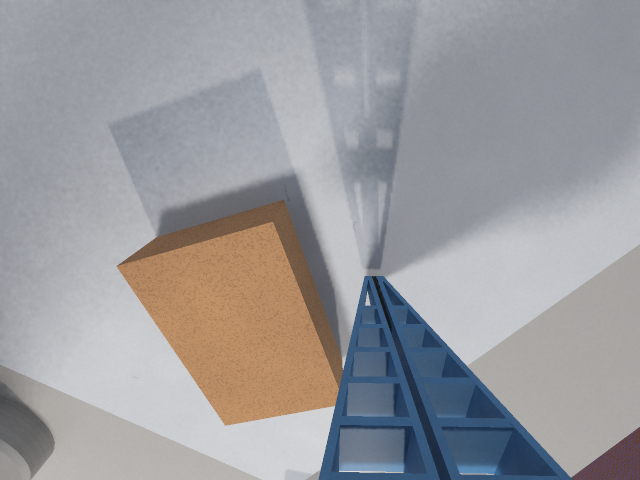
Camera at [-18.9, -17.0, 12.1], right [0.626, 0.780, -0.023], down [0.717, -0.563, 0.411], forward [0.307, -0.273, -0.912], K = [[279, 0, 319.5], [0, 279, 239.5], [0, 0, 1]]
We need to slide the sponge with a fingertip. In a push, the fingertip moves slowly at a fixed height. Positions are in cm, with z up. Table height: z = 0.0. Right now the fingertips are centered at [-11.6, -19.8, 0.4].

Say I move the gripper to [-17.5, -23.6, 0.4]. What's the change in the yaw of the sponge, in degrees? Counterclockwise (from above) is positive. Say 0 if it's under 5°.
32

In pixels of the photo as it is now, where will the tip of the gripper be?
[233, 238]

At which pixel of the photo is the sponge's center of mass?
[252, 322]
